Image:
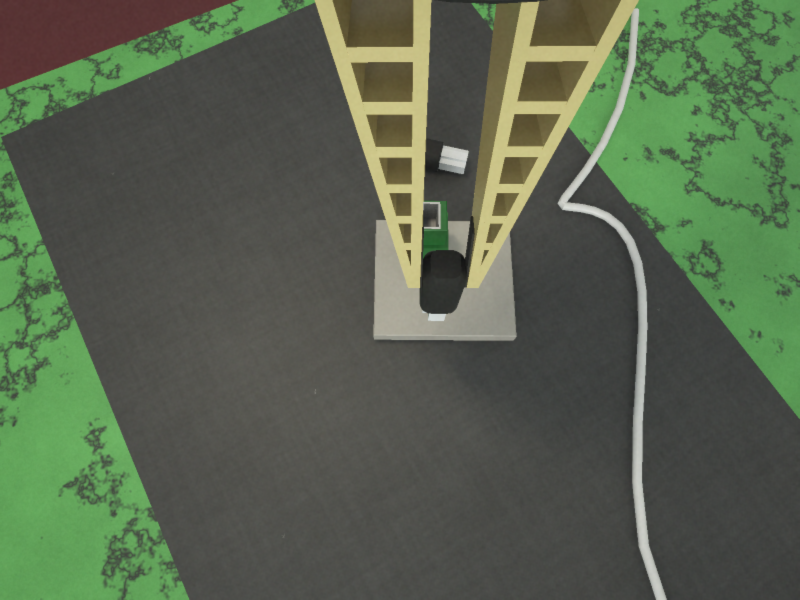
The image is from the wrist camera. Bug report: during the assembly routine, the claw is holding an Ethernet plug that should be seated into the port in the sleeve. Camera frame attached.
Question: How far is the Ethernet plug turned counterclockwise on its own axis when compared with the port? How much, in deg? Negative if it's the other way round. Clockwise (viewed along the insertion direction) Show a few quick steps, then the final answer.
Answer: Across its lower end, its midline runs from (424, 307) to (446, 307)
Matched to the port, that would run from (424, 307) to (446, 307)
So it's rolled about 0°
So: 0
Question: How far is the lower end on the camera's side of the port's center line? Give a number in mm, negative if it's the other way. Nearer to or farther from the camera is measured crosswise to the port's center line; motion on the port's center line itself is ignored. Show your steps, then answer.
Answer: Lower end at (435, 307), port at (430, 215)
Gap along the axis ≈ 16.2 mm
Pushed straight in, it lands at (433, 318)
Its miss has a component of 101.2 px towards the camera
Scale that way ≈ 2.04 px/mm
Offset = 101.2 / 2.04 = 49.6 mm
So: 49.6
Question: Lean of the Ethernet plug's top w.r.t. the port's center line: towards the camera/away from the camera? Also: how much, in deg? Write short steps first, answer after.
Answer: If it were straight, the Ethernet plug would be seen about 18° from end-on
It's seen about 18° from end-on
Its top leans 18 - 18 = 0°
So: 0°
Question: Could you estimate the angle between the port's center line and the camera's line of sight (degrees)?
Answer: 27°
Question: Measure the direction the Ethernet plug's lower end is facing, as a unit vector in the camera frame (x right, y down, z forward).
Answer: [-0.01, 0.31, 0.95]
